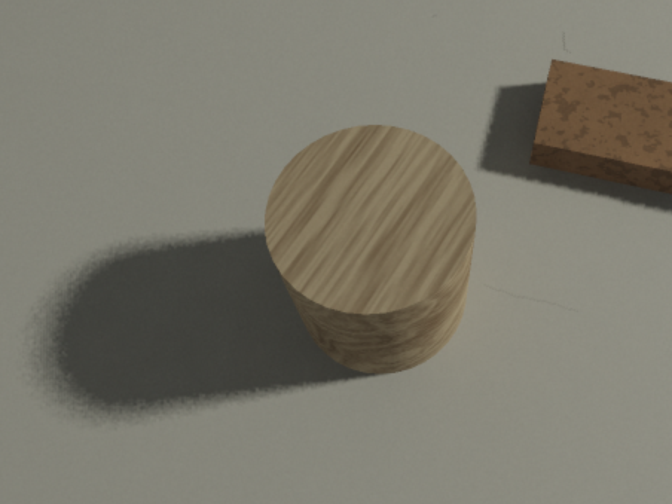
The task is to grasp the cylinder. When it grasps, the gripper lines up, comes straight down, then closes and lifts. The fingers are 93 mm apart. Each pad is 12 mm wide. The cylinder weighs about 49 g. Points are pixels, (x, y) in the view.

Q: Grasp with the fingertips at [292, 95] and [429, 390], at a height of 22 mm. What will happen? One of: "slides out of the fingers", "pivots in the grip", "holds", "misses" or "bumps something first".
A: holds
